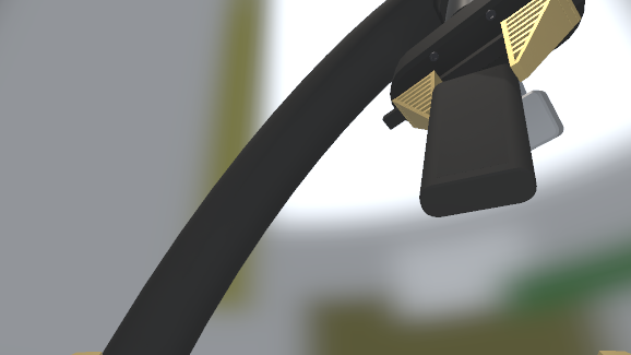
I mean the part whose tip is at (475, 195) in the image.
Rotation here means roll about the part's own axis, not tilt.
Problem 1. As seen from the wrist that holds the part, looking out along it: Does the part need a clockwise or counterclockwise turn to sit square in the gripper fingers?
Clockwise
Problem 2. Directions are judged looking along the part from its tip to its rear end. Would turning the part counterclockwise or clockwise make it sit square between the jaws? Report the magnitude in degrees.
20 deg counterclockwise
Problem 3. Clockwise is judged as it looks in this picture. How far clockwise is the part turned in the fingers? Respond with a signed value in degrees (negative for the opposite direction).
20
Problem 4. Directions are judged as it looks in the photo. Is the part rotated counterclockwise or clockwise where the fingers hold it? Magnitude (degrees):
20 deg clockwise
